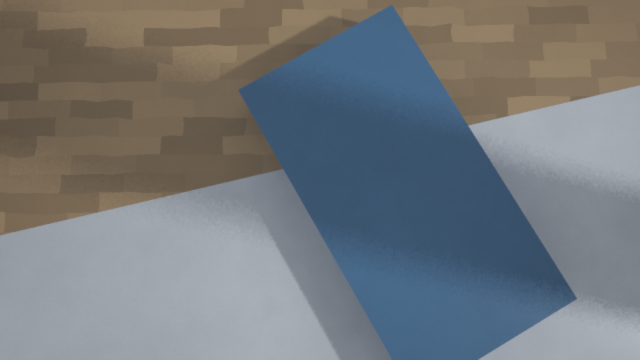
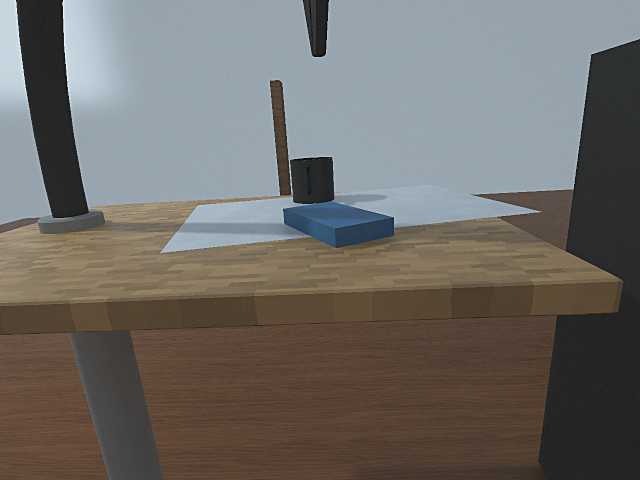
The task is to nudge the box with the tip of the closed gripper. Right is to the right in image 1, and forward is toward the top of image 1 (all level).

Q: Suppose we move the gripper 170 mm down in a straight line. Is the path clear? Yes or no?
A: Yes
